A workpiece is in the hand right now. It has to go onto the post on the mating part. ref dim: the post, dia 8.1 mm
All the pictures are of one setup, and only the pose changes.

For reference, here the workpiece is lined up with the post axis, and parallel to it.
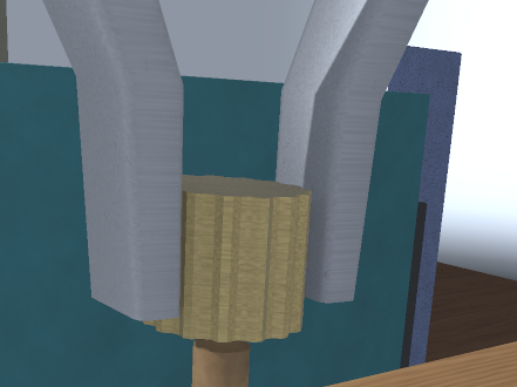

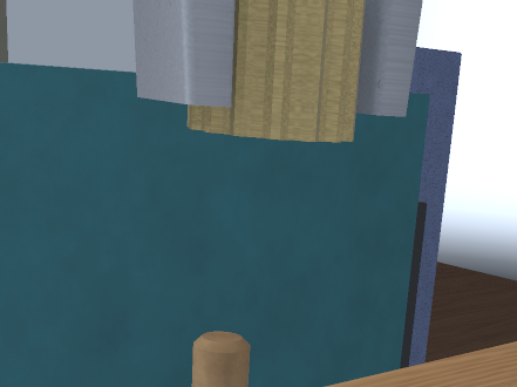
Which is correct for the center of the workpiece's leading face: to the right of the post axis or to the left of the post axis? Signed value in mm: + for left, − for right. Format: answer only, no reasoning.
-5.4
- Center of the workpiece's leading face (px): [271, 133]
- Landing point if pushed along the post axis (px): [259, 333]
